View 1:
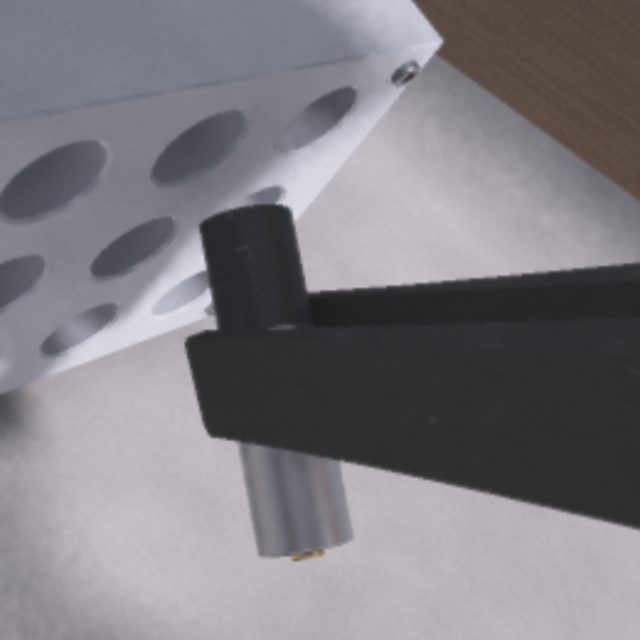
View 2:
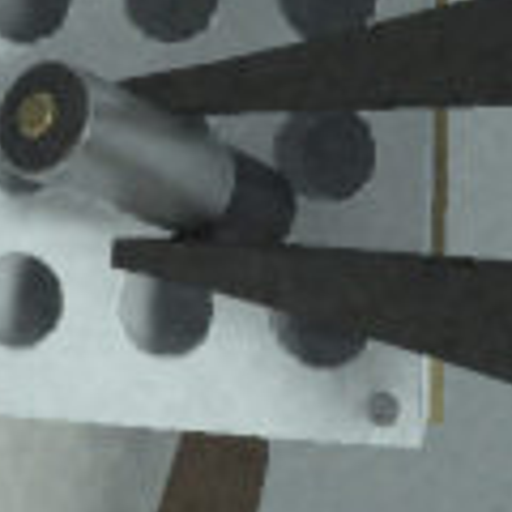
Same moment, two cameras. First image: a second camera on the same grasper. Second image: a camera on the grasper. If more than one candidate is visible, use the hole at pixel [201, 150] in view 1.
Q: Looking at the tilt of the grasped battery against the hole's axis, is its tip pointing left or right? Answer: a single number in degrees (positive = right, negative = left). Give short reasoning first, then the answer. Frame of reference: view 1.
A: Tip at (244, 216)
50 mm back along its center line: (306, 548)
If it were straight, that would be at (437, 496)
The difference has a component of 139.7 px left
At about 7.02 px/mm, that's 139.7 / 7.02 = 19.9 mm
Its back end leans asin(19.9 / 50) = 23° that way, so its tip points right
Answer: 23
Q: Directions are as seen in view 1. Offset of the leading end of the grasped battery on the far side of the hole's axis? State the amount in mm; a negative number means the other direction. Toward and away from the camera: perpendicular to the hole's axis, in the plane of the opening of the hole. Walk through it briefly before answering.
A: Tip at (244, 216), hole at (201, 150)
Gap along the axis ≈ 7.3 mm
Pushed straight in, it lands at (218, 178)
Its miss has a component of 33.8 px to the far side
Scale that way ≈ 2.61 px/mm
Offset = 33.8 / 2.61 = 13.0 mm
Answer: 13.0
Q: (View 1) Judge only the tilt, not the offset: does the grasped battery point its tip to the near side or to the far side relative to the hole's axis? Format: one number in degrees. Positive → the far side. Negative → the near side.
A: -5
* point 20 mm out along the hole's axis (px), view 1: (278, 262)
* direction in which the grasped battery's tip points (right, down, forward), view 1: [-0.18, -0.97, 0.13]
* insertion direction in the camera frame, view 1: [-0.54, -0.81, 0.23]
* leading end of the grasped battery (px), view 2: (254, 211)
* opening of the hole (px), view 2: (324, 153)
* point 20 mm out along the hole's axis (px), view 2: (306, 149)
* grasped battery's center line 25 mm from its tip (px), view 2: (161, 170)
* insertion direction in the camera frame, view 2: [0.25, 0.04, 0.97]
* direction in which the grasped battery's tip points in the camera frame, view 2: [0.54, 0.27, 0.79]
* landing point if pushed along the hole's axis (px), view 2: (263, 210)
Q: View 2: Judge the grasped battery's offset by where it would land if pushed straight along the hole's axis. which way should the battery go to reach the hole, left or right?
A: right
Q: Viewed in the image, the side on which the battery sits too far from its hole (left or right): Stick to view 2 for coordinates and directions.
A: Left
